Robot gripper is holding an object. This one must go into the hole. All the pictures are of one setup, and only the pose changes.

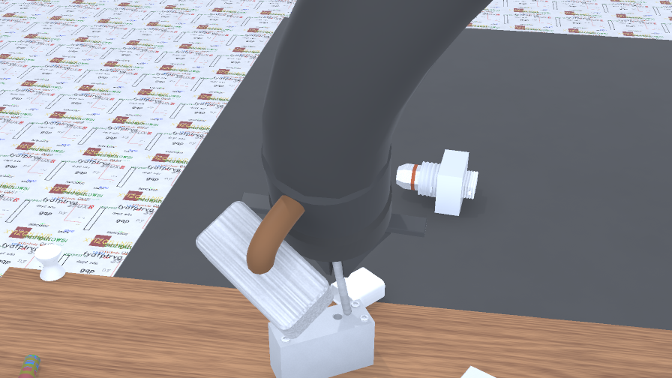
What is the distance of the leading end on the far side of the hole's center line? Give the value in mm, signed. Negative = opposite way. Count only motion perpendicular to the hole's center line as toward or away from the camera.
+1.7
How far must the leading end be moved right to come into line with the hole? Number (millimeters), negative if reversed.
-7.0
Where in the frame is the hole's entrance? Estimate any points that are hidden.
[337, 316]

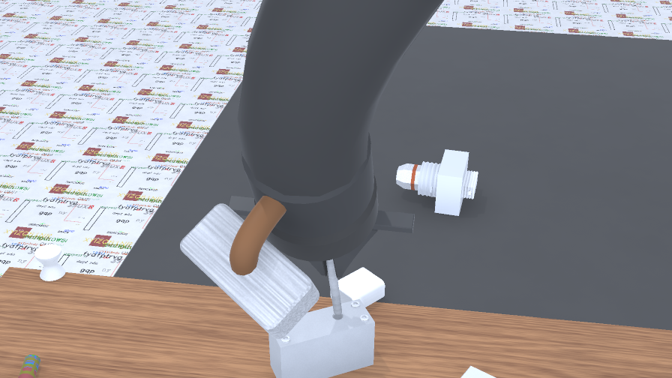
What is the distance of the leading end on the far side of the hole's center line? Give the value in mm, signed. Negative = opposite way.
+1.6
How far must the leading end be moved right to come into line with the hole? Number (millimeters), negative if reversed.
-0.3
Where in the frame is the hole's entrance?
[337, 316]

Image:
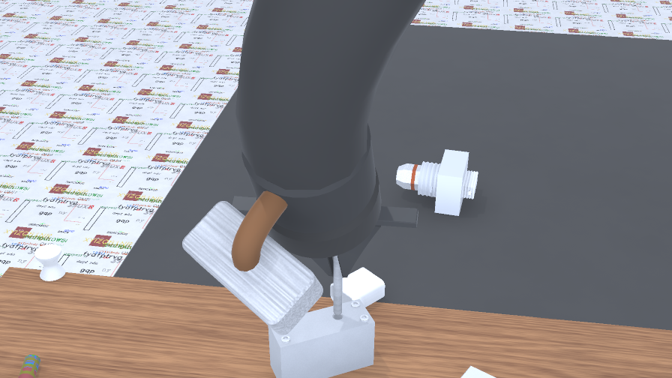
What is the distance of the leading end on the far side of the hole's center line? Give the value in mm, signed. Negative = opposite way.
0.0
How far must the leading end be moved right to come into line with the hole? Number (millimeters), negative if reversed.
+0.1
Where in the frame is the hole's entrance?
[337, 316]
